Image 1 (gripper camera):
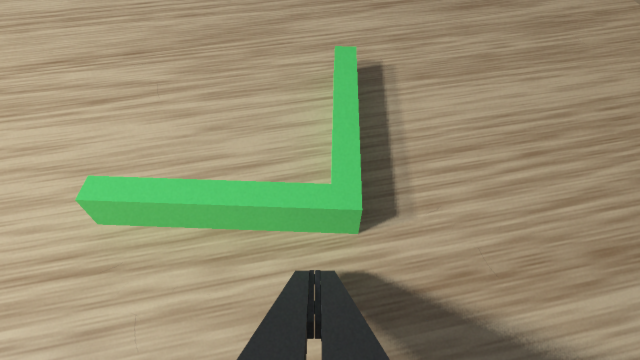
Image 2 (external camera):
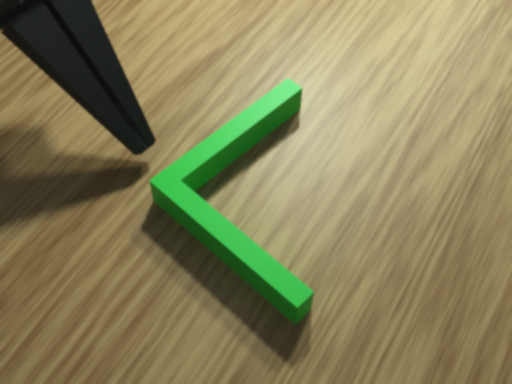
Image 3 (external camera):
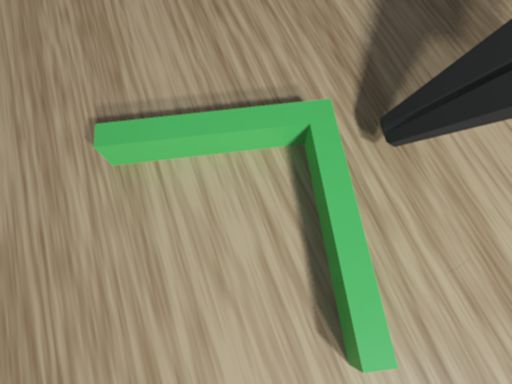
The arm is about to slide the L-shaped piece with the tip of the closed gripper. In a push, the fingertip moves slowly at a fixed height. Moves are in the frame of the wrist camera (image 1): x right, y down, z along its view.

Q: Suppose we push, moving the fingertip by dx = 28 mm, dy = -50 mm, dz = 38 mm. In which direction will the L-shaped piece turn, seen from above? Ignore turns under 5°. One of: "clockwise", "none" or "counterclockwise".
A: counterclockwise

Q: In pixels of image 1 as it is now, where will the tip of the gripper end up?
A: (368, 166)

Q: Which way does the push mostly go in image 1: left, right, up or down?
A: up

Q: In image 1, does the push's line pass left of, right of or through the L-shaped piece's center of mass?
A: Right of it

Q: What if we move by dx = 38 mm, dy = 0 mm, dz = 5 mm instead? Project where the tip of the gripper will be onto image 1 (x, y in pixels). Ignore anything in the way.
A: (398, 273)
